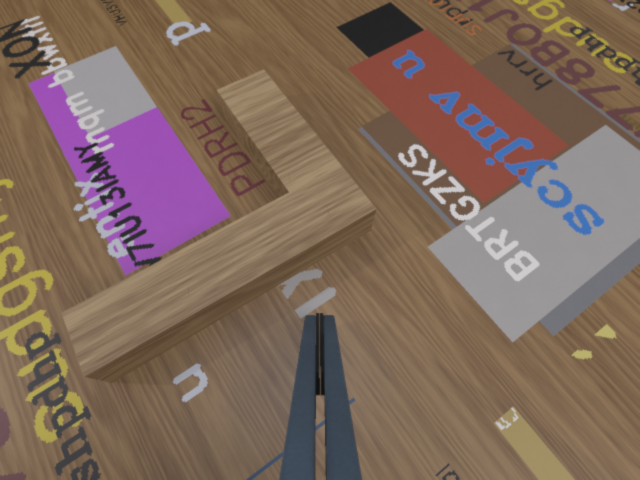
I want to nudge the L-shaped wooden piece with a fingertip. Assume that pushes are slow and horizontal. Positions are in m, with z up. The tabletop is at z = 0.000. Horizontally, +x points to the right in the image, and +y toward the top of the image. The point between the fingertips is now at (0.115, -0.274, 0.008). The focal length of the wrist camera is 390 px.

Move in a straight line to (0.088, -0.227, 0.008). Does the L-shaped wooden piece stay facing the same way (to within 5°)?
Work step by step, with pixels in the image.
The push goes from (319, 323) to (258, 220).
In the image, it goes mostly up.
The center of mass is at (251, 215).
The push's line passes through the center of mass.
Pushing up, through the center of mass, slides it with almost no turn.
Answer: Yes.

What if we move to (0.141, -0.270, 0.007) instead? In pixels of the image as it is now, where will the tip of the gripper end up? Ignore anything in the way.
(383, 313)

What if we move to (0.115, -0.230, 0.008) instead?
(319, 225)

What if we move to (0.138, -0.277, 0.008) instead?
(378, 331)

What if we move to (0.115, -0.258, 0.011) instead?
(319, 283)
